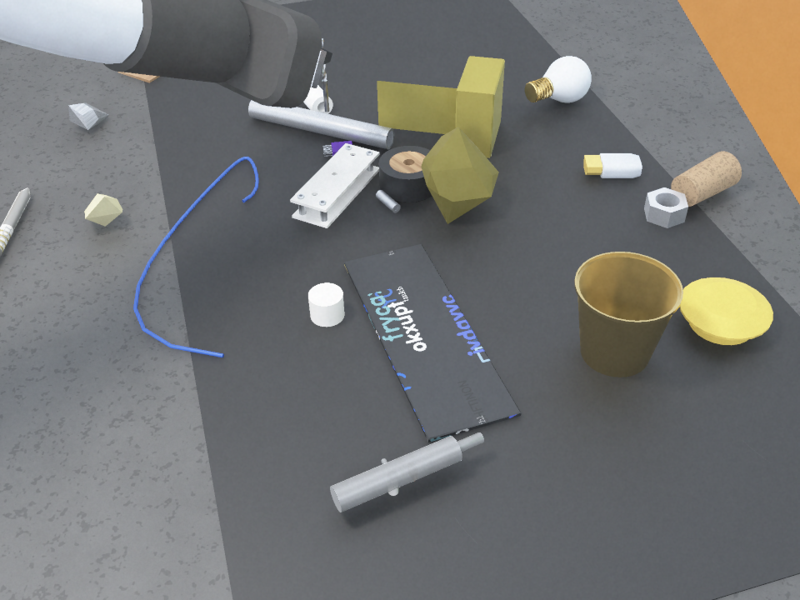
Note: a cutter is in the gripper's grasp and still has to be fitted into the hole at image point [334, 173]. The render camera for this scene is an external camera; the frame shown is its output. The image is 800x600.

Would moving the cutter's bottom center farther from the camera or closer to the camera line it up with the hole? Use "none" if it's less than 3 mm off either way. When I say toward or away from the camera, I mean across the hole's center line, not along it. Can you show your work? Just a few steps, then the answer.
Bottom at (327, 111), hole at (334, 173)
Gap along the axis ≈ 36.8 mm
Pushed straight in, it lands at (330, 155)
Its miss has a component of 18.5 px farther from the camera
Scale that way ≈ 0.77 px/mm
Offset = 18.5 / 0.77 = 24.0 mm
Final answer: Closer

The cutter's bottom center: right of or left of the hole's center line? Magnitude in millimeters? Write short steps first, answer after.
Bottom at (327, 111), hole at (334, 173)
Gap along the axis ≈ 36.8 mm
Pushed straight in, it lands at (330, 155)
Its miss has a component of 2.1 px left
Scale that way ≈ 1.38 px/mm
Offset = 2.1 / 1.38 = 1.5 mm
Final answer: Left, 1.5 mm
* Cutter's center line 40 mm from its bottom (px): (322, 59)
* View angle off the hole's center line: 56°
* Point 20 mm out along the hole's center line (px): (332, 149)
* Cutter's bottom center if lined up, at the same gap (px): (330, 129)
